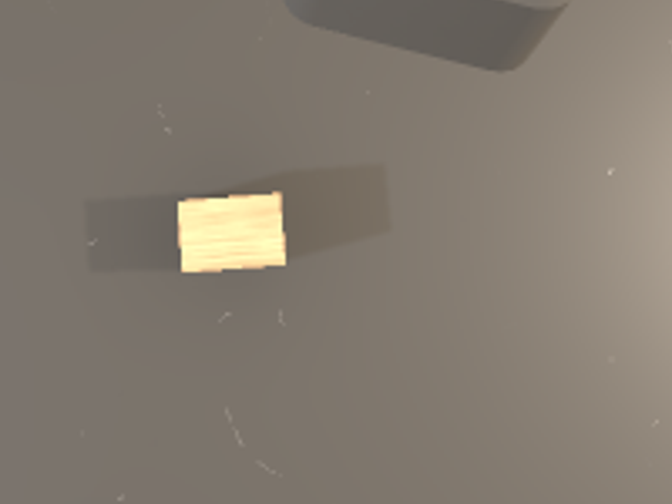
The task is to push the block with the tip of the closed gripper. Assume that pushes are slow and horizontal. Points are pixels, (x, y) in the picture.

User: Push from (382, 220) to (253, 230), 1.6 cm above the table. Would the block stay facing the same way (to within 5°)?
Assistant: Yes
